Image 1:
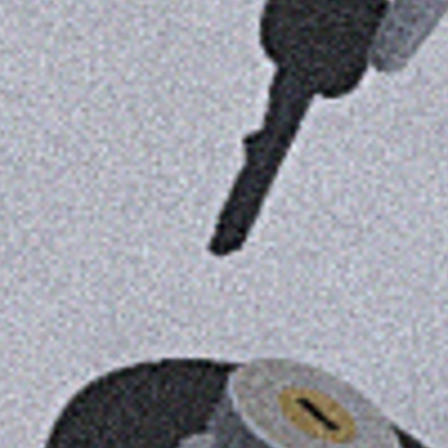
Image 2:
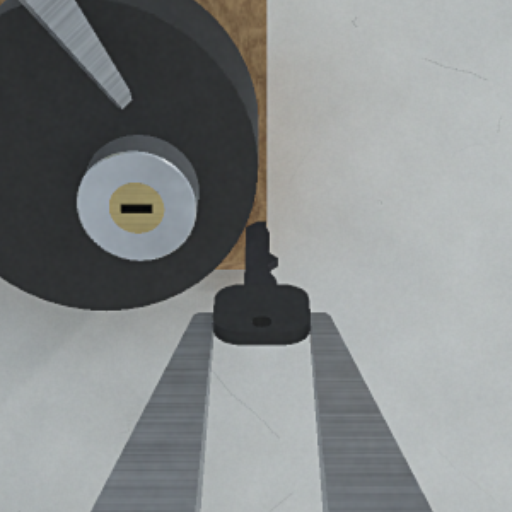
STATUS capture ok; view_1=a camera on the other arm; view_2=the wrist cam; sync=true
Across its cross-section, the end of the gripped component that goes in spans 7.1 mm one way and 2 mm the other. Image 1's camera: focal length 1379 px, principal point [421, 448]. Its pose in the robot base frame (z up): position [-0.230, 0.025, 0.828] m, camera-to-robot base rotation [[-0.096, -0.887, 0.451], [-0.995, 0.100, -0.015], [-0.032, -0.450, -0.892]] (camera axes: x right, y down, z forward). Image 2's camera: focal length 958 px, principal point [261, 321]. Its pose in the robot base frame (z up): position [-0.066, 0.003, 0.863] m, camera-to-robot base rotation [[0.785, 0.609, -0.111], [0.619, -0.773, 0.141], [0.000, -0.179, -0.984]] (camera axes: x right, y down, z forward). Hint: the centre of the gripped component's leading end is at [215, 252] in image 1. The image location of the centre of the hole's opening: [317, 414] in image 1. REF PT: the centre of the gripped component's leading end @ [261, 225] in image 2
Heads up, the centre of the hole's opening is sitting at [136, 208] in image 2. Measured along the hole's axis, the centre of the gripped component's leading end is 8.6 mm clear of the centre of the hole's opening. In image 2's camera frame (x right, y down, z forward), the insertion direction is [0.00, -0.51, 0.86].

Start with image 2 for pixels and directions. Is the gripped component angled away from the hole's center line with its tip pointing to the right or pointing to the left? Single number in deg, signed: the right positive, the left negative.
0.0
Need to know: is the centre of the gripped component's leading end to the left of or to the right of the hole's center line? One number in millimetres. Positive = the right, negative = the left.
29
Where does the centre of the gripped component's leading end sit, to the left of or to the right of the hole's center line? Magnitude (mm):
Right, 29 mm
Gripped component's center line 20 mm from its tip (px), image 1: [266, 141]
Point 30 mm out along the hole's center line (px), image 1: [406, 250]
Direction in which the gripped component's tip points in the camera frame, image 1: [-0.45, 0.75, 0.48]
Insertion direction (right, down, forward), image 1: [-0.45, 0.75, 0.48]
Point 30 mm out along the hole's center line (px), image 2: [120, 267]
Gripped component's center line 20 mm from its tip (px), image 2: [261, 265]
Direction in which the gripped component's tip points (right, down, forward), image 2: [0.00, -0.51, 0.86]
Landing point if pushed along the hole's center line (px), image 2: [261, 209]
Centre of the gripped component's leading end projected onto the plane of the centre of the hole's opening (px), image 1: [194, 297]
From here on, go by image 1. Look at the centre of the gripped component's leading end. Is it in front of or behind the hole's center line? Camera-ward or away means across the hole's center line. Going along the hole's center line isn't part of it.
Behind
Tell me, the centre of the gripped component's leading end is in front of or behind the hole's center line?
Behind
